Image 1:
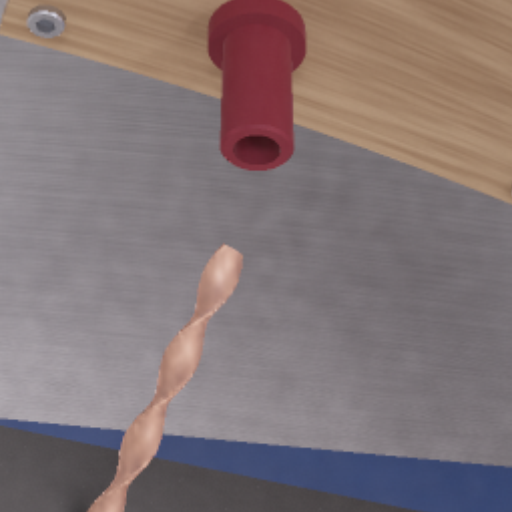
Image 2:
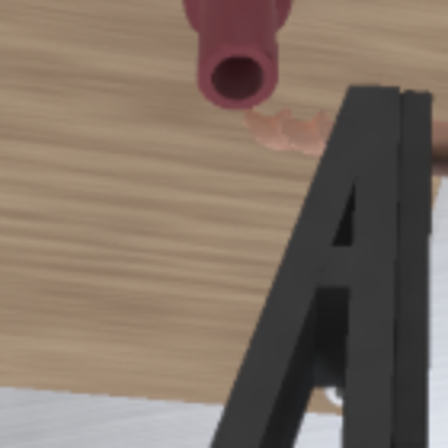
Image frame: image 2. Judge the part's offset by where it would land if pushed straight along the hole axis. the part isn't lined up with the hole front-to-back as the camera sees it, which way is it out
forward, toward the camera
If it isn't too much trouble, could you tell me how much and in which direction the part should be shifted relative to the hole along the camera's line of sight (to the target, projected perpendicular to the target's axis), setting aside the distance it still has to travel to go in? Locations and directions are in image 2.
2.5 mm away from the camera
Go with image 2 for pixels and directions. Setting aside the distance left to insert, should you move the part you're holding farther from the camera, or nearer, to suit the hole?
Farther
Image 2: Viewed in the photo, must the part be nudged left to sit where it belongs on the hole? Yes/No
Yes
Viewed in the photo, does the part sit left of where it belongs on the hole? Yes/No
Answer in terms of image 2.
No
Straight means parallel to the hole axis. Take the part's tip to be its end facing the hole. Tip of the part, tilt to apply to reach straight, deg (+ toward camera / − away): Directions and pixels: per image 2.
30.1°
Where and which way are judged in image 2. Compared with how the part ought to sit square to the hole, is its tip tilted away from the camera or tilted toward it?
Away from the camera
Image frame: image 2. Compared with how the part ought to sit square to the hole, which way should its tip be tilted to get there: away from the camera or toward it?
Toward it
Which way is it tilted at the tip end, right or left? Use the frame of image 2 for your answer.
left
